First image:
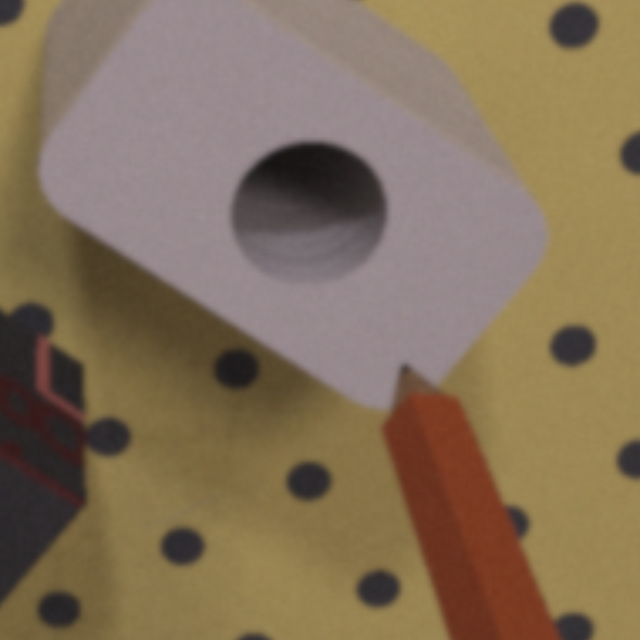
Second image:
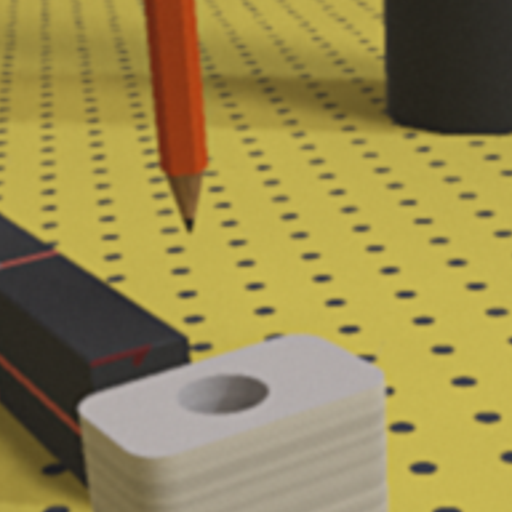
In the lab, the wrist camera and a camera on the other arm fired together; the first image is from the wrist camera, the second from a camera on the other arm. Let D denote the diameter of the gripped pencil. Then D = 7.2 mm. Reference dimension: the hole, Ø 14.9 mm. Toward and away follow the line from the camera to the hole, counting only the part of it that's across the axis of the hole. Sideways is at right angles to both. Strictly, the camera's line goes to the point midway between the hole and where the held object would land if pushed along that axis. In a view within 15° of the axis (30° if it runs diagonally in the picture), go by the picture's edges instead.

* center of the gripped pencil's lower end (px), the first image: (404, 368)
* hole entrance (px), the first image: (309, 214)
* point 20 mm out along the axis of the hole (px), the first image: (339, 308)
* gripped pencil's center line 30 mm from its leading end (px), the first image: (487, 591)
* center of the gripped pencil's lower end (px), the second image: (189, 232)
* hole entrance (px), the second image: (222, 394)
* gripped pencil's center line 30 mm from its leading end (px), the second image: (171, 27)
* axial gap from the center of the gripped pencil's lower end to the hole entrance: 28.4 mm
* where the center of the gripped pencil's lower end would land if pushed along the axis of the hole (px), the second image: (205, 404)
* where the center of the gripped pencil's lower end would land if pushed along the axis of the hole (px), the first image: (351, 225)
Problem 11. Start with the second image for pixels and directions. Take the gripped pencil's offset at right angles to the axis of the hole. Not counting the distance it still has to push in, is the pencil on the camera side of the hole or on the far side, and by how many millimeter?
On the camera side, 3.1 mm.
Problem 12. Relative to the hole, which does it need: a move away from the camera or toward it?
away
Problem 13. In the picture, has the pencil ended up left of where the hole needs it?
Yes
